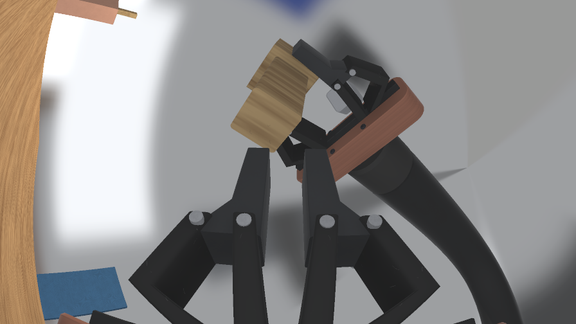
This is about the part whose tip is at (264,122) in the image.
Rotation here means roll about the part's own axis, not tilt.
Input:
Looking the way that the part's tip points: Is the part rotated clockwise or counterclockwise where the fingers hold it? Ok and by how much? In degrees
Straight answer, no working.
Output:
6° clockwise
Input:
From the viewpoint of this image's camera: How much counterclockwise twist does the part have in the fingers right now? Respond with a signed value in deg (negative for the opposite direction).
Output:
6
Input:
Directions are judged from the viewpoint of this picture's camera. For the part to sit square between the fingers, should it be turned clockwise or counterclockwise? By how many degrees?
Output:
6° clockwise
